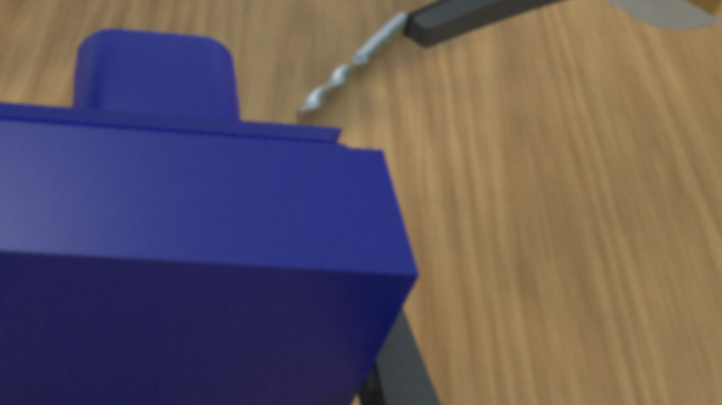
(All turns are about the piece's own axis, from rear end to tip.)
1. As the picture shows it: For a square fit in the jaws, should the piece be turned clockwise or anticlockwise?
Anticlockwise

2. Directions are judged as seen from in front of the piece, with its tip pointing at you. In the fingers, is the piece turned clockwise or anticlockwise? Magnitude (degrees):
Anticlockwise, 7°
